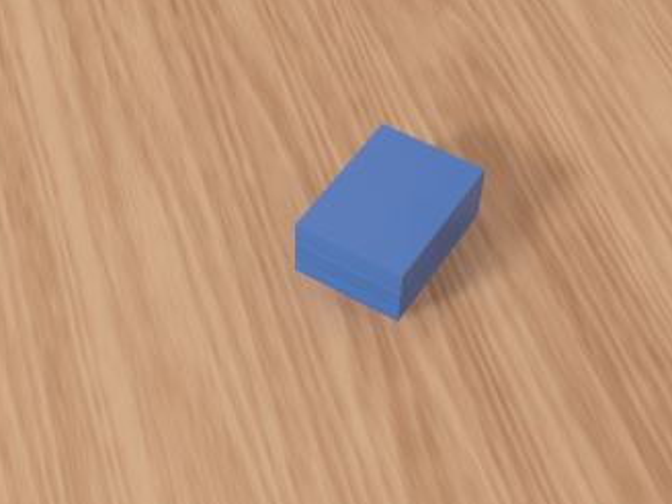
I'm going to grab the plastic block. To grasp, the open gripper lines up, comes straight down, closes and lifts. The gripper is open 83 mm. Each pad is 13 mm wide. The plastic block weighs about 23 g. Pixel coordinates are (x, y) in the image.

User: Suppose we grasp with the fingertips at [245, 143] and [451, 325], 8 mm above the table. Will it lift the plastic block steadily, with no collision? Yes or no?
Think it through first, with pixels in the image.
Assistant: Way in: clear.
The fingers overlap it by 10 mm from their tips.
Width at the pads: 33 mm
Once gripped, the pads press on it head-on.
Weight: about 23 g
Center of mass: [389, 219], 13 mm horizontally from the middle of where it's gripped
The pads can hold that.
Answer: Yes
